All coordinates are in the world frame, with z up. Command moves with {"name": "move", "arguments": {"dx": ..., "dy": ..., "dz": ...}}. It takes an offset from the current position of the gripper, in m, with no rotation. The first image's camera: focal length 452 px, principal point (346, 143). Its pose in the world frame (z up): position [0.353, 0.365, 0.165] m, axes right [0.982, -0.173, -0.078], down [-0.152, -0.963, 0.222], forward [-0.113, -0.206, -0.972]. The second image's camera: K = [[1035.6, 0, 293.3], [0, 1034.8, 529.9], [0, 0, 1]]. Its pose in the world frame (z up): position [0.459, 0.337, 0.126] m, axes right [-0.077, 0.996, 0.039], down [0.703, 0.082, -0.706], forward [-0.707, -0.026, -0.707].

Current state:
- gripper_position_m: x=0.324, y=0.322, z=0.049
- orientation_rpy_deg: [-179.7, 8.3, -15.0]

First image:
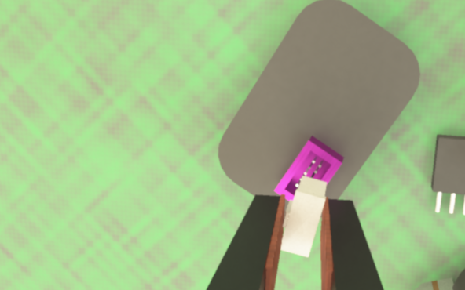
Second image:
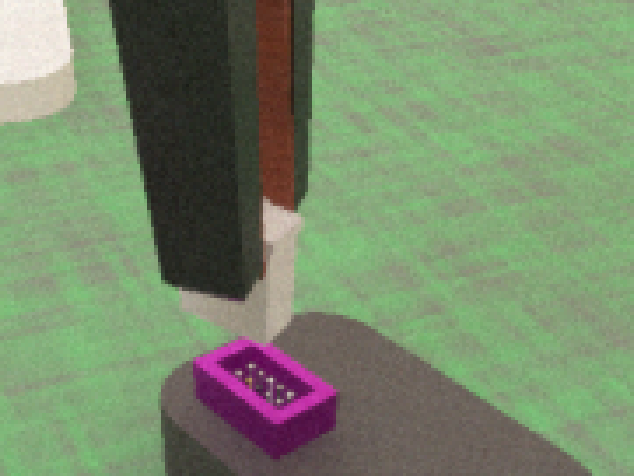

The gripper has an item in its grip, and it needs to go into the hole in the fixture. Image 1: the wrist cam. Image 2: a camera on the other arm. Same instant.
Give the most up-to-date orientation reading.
[-179.7, 8.3, -15.0]

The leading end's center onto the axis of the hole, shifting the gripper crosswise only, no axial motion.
{"name": "move", "arguments": {"dx": -0.001, "dy": 0.005, "dz": 0.000}}
